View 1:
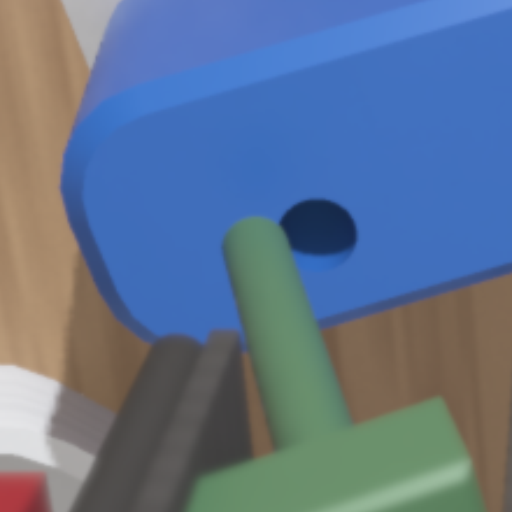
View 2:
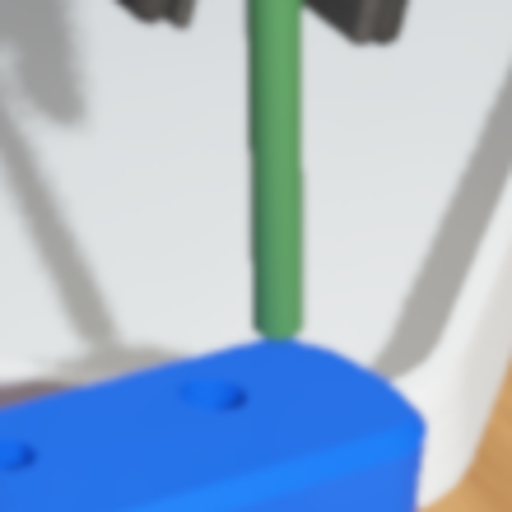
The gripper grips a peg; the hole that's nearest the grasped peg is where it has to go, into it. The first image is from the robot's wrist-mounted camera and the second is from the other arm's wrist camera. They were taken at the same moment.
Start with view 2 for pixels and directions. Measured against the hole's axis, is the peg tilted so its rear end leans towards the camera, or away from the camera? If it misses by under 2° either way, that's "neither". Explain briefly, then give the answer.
Tip at (278, 332)
20 mm back along its center line: (275, 111)
If it were straight, that would be at (303, 105)
The difference has a component of 6.2 px towards the camera
At about 4.74 px/mm, that's 6.2 / 4.74 = 1.3 mm
Its rear end leans asin(1.3 / 20) = 4° that way, so its tip points away from the camera
Answer: Towards
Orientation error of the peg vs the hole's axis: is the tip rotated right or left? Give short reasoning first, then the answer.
Tip at (278, 332)
20 mm back along its center line: (275, 111)
If it were straight, that would be at (303, 105)
The difference has a component of 27.8 px left
At about 12.69 px/mm, that's 27.8 / 12.69 = 2.2 mm
Its rear end leans asin(2.2 / 20) = 6° that way, so its tip points right
Answer: Right
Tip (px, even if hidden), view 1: (253, 243)
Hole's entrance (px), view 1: (317, 235)
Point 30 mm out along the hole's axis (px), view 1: (328, 445)
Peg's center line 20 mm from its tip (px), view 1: (294, 375)
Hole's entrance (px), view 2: (212, 394)
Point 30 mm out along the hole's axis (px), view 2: (247, 55)
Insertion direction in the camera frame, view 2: [-0.10, 0.90, 0.43]
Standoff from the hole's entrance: 6.3 mm
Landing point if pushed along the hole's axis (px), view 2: (271, 401)
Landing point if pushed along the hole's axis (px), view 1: (255, 208)
